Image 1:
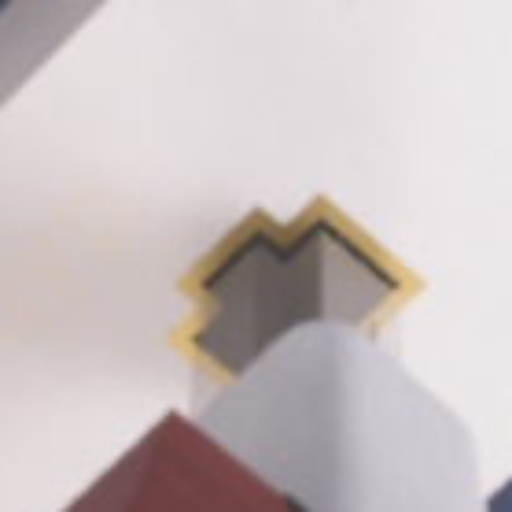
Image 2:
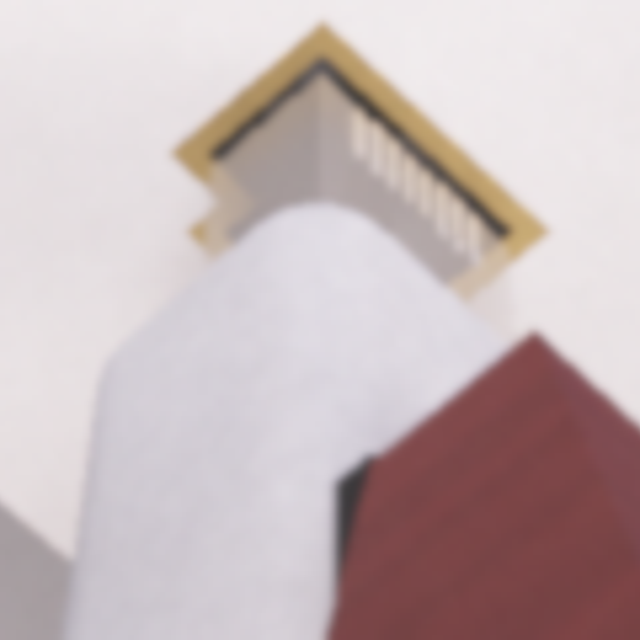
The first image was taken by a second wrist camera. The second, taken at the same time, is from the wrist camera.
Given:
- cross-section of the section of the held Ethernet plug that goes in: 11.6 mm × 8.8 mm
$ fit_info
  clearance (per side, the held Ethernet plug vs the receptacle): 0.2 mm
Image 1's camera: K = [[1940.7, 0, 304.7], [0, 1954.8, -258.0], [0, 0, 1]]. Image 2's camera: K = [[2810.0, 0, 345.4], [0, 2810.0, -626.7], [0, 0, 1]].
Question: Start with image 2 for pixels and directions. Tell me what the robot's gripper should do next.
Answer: It's lined up and straight, so slide it straight in.
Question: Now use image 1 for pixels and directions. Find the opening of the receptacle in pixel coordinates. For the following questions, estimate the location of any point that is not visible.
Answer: (295, 312)
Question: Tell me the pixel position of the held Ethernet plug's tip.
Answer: (295, 320)
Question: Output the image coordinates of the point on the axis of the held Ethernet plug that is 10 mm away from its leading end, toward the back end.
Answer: (294, 419)
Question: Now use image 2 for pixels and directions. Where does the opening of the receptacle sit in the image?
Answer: (360, 192)
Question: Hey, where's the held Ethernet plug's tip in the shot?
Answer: (359, 204)
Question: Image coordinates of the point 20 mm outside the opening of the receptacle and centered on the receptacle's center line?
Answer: (363, 498)
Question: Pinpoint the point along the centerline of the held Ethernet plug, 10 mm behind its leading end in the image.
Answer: (360, 346)
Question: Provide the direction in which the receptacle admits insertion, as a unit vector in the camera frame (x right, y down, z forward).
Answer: [0.00, -0.28, 0.96]
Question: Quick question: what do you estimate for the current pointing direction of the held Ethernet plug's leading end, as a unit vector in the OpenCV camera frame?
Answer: [0.00, -0.28, 0.96]
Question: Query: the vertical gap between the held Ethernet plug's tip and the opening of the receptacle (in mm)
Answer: 1.0
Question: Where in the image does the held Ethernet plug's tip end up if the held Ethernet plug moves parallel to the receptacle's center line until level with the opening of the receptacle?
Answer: (359, 191)
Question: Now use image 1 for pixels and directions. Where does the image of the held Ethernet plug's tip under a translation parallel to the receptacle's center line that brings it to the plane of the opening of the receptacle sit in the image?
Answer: (295, 311)
